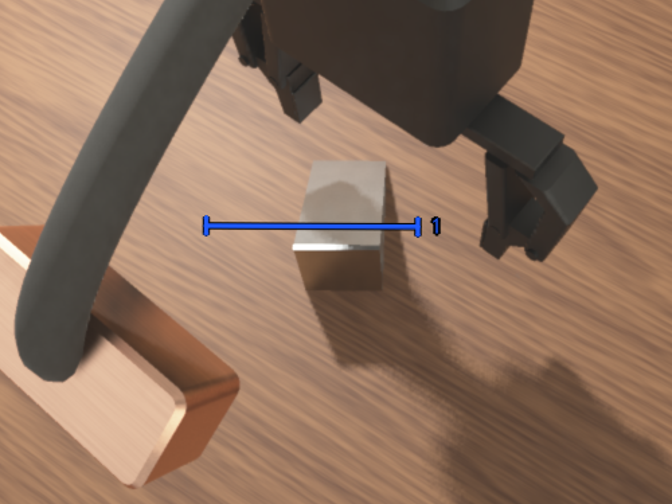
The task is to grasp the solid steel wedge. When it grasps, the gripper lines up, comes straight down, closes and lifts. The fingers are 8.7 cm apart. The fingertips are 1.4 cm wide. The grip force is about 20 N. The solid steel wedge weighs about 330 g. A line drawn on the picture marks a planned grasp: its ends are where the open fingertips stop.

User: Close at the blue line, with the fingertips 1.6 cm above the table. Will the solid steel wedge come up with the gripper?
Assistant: Yes.
